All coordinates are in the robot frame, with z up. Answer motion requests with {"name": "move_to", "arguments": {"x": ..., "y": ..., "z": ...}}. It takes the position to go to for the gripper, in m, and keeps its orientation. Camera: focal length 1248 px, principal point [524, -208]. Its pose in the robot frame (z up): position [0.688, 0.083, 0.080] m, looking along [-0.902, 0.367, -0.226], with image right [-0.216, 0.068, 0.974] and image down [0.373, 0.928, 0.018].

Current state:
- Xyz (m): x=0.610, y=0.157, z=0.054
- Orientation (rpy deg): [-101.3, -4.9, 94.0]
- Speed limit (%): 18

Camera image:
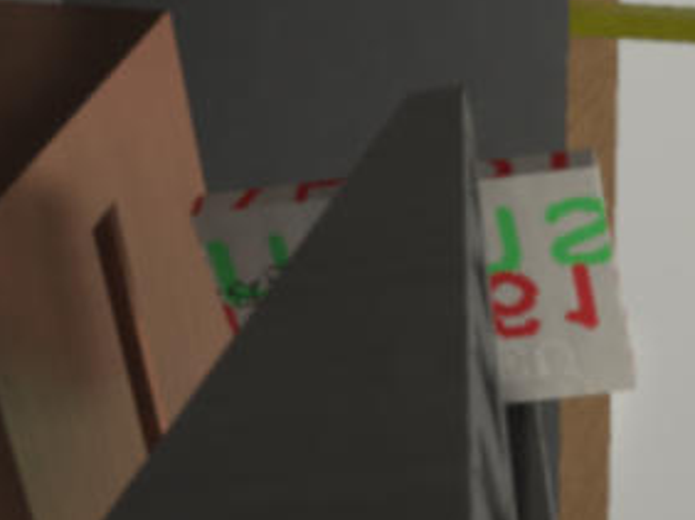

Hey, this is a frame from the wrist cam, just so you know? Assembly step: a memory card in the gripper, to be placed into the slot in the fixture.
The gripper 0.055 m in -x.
{"name": "move_to", "arguments": {"x": 0.555, "y": 0.157, "z": 0.054}}

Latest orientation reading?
[-101.3, -4.9, 94.0]
